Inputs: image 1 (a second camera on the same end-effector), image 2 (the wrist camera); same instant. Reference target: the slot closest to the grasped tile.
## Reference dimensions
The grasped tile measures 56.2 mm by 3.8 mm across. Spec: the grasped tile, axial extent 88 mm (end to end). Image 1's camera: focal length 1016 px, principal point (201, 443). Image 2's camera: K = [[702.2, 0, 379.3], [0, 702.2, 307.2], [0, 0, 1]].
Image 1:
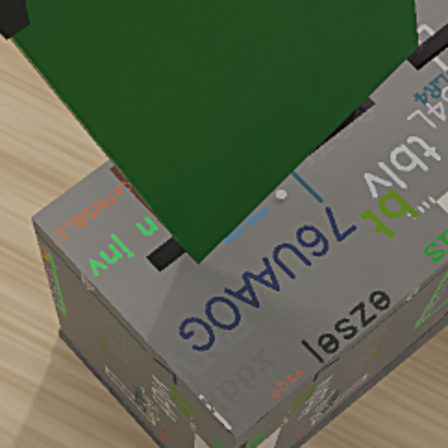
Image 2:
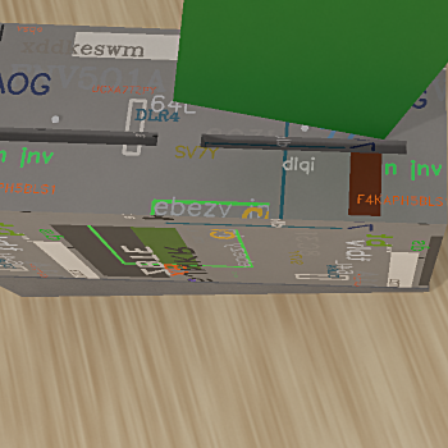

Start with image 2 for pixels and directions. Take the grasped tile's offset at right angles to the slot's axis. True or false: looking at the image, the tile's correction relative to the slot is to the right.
True
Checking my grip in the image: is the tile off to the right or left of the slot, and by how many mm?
Left, 4 mm
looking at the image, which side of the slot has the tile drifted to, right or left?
left
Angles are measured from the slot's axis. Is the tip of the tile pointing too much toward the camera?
No
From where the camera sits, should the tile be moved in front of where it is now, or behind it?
in front
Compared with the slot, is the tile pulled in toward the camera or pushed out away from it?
Pushed out
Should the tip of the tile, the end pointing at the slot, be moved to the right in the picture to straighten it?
Yes
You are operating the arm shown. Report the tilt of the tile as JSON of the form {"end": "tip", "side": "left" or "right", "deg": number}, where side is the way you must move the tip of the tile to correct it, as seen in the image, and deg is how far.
{"end": "tip", "side": "right", "deg": 15.8}
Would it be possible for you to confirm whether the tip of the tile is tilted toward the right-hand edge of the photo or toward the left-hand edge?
It is tilted toward the left-hand edge.
